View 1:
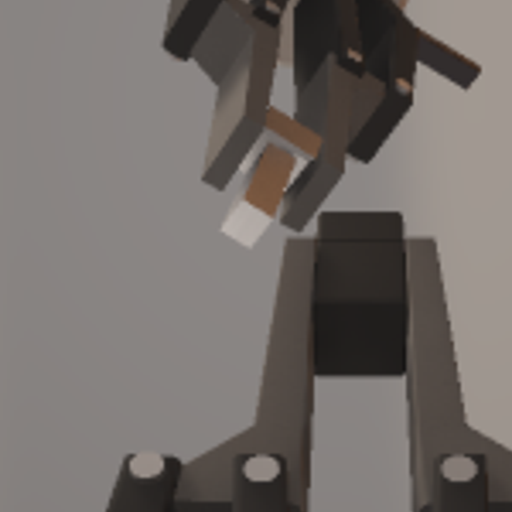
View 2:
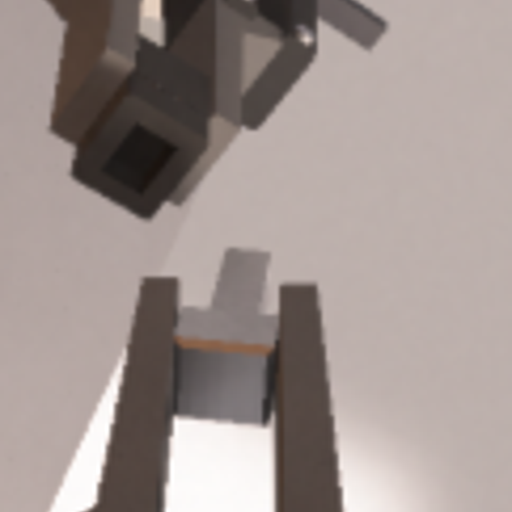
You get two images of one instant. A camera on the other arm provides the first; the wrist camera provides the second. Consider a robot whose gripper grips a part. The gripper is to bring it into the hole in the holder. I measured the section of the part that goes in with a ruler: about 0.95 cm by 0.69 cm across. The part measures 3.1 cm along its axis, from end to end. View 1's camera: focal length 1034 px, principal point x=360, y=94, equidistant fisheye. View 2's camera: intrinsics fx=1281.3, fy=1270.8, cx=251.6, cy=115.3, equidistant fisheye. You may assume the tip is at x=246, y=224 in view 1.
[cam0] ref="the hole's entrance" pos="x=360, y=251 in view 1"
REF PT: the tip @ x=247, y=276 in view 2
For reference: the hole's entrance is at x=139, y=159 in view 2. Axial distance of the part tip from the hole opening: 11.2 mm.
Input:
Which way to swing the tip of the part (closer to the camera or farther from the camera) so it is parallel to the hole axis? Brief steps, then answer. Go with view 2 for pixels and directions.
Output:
Tip at x=247, y=276
30 mm back along its center line: x=222, y=382
If it were straight, that would be at x=253, y=400
The difference has a component of 15.5 px closer to the camera
At about 5.74 px/mm, that's 15.5 / 5.74 = 2.7 mm
Its rear end leans asin(2.7 / 30) = 5° that way, so its tip points farther from the camera
So: closer
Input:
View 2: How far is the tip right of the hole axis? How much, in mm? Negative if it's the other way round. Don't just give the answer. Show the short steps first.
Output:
Tip at x=247, y=276, hole at x=139, y=159
Gap along the axis ≈ 11.2 mm
Pushed straight in, it lands at x=245, y=238
Its miss has a component of 108.5 px right
Scale that way ≈ 6.35 px/mm
Offset = 108.5 / 6.35 = 17.1 mm
So: 17.1
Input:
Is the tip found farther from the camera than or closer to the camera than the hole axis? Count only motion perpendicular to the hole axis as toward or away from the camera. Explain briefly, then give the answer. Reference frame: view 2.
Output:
View 2: tip at x=247, y=276, hole at x=139, y=159
View 1: tip at x=246, y=224, hole at x=360, y=251
Let g be the gap along the axis, d the offset away from view 2's camera, and s the offset to the right in view 2
s ≈ 17.1 mm
In view 2 it looks 16.3 mm out along the axis: 0.48 g + 0.87 d - 0.08 s = 16.3
In view 1 it looks 5.0 mm out along the axis: 0.62 g - 0.66 d + 0.43 s = 5.0
Solving: g = 11.2 mm, d = 14.1 mm
So: farther
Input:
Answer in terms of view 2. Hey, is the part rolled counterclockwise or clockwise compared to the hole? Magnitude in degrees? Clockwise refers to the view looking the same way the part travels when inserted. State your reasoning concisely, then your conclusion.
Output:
Across its tip, its midline runs from x=225, y=274 to x=270, y=278
Matched to the hole, that would run from x=229, y=264 to x=265, y=289
So it's rolled about 33° counterclockwise
So: counterclockwise, 33°
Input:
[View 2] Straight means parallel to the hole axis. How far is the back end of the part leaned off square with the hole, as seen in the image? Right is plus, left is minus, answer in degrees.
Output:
-8°
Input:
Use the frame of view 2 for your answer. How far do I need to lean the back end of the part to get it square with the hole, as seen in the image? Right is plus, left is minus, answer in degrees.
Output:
8°
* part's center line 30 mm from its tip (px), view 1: x=281, y=142
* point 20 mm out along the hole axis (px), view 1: x=360, y=188
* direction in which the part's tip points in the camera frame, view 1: [-0.17, 0.49, -0.86]
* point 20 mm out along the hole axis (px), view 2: x=132, y=227
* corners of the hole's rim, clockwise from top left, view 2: x=136, y=122, x=178, y=147, x=141, y=195, x=99, y=170
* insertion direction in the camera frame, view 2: [-0.03, -0.45, 0.89]
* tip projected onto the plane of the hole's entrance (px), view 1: x=240, y=260
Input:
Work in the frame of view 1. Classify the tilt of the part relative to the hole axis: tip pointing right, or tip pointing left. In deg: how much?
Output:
left, 10°
